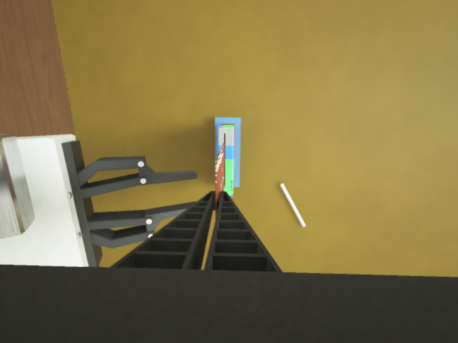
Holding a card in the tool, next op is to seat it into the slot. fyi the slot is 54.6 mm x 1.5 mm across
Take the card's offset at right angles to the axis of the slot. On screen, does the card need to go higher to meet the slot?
Yes
